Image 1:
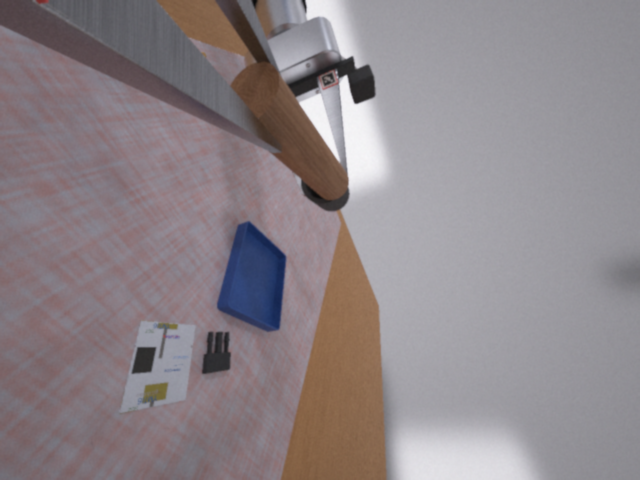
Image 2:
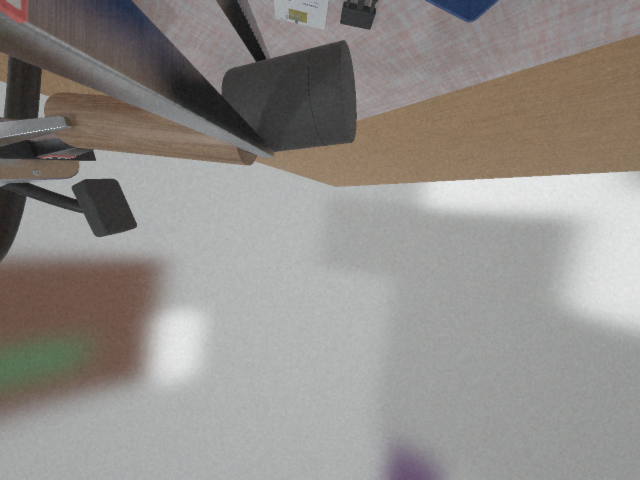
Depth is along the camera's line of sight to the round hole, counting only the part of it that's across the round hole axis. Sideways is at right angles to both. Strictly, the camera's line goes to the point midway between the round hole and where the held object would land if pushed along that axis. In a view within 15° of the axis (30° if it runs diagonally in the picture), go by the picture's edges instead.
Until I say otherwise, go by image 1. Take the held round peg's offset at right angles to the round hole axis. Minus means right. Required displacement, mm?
11.1 mm
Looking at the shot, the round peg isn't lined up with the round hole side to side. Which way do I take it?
Left
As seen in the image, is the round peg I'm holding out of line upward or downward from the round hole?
downward
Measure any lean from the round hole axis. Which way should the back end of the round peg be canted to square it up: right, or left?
It should be canted right.
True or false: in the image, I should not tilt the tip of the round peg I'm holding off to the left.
False
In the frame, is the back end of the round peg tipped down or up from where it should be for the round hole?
up
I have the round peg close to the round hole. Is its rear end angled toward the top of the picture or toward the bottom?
Top
